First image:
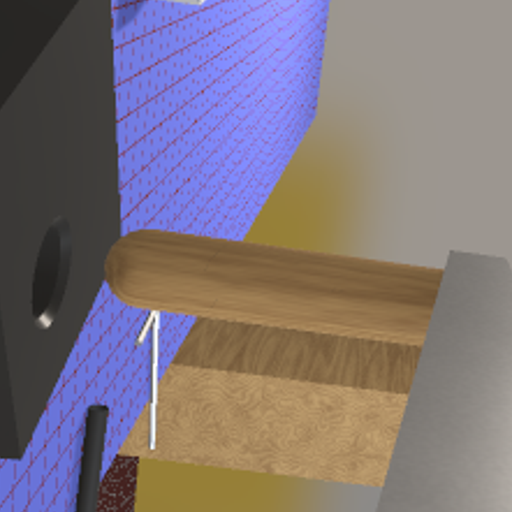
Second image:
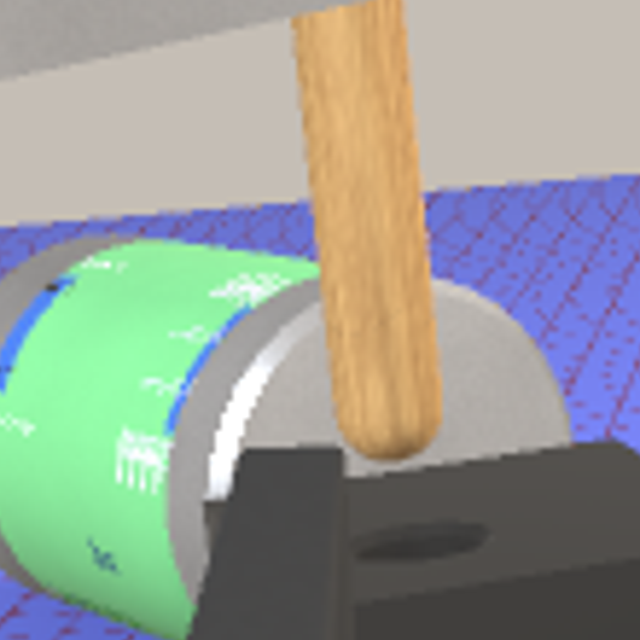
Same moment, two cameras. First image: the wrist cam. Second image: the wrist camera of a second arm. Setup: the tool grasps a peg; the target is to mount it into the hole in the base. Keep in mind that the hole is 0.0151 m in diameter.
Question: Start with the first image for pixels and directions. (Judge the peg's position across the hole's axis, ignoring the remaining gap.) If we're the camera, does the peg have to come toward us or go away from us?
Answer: away from us
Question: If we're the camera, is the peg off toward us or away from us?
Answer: toward us
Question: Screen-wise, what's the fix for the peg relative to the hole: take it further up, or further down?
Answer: Take it further down on the screen.
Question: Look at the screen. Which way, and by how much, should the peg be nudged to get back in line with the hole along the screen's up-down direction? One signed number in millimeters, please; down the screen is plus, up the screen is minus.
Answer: +2.5 mm
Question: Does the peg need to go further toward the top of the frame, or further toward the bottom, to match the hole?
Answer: Further toward the bottom
